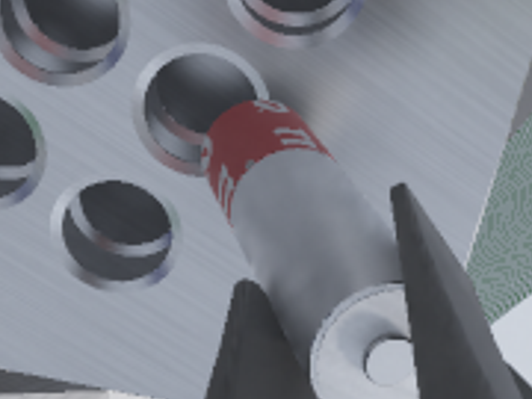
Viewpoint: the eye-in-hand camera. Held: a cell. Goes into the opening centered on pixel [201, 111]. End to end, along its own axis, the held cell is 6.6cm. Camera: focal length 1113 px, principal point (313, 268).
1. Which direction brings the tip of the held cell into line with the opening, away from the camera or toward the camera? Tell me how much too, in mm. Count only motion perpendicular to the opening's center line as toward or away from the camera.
toward, 2.5 mm
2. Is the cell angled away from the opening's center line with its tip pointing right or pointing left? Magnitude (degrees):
left, 15°
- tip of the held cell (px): (256, 153)
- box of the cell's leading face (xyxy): [201, 99, 311, 205]
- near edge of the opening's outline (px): (212, 56)
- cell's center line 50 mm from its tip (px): (348, 294)
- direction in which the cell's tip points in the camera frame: [-0.27, -0.43, 0.86]
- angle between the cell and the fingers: 16°
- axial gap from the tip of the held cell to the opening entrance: 6.9 mm
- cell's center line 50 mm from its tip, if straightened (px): (237, 294)
